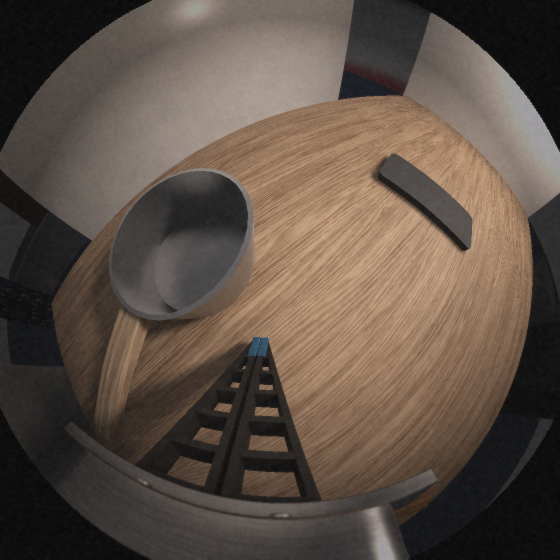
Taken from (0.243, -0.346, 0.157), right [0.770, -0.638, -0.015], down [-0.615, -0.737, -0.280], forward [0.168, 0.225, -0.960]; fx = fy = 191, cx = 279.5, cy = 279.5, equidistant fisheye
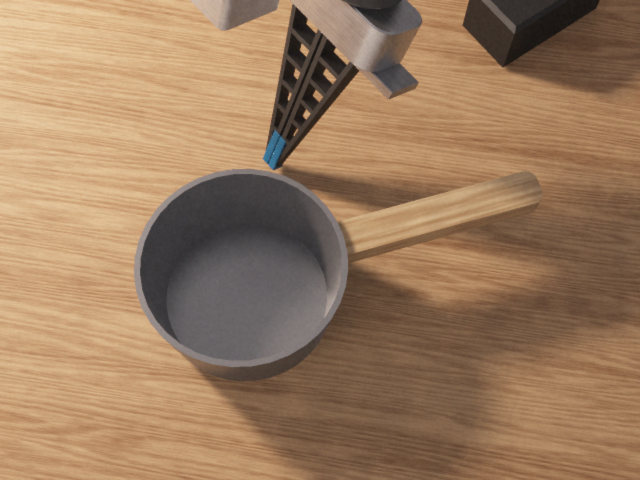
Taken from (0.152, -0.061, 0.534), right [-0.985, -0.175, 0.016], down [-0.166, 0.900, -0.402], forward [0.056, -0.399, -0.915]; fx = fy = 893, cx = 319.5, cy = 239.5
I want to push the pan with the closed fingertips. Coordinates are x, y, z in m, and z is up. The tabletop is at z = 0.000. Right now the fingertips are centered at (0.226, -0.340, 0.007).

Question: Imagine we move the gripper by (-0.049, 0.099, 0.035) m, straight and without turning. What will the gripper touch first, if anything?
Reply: The pan

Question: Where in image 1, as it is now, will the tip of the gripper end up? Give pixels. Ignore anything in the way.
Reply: (134, 274)

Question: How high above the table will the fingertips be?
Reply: 0.042 m

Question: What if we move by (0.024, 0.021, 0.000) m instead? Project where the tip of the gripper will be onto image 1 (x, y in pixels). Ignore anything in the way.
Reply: (268, 301)
